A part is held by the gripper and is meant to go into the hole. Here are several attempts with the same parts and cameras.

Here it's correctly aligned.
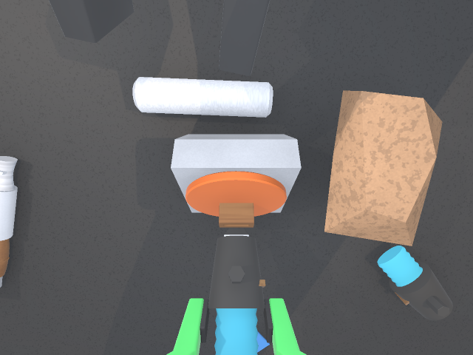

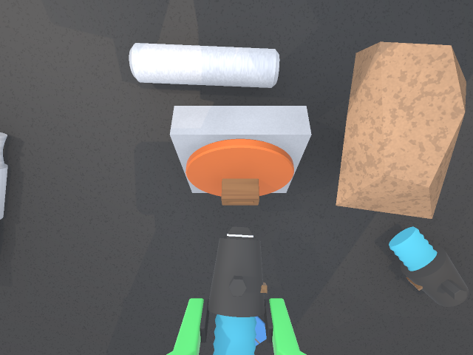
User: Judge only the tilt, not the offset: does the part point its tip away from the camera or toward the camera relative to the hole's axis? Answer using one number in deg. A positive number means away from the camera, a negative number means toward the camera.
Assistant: -14
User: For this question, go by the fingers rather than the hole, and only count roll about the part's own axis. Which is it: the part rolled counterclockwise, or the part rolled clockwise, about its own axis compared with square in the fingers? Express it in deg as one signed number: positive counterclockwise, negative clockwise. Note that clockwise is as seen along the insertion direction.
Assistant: 0
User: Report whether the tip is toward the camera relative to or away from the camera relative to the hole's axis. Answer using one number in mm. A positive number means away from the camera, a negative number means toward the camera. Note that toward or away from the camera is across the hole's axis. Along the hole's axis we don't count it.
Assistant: 5

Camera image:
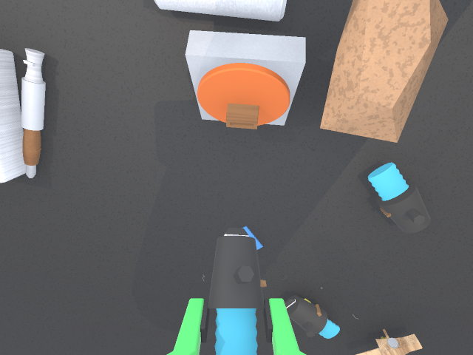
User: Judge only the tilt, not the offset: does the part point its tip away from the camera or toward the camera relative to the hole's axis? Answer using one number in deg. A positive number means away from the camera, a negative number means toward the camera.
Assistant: 10
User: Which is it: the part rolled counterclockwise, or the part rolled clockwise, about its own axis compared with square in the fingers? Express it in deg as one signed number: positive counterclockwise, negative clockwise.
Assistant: -13
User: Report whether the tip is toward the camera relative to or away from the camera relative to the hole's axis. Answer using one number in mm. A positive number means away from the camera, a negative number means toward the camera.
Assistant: 5

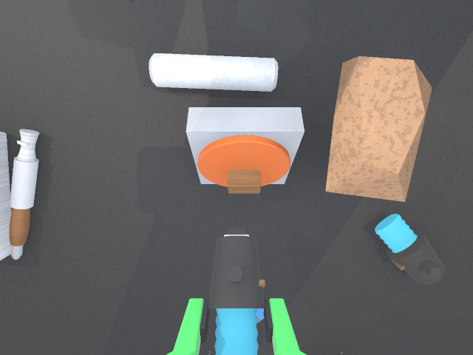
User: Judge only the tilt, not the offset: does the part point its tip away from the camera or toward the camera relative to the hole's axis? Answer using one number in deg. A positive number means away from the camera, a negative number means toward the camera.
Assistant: 0
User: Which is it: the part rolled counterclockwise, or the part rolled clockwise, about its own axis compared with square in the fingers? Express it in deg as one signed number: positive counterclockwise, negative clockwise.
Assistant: 2
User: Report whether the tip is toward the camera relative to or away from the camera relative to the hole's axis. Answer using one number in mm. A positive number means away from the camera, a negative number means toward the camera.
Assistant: -1
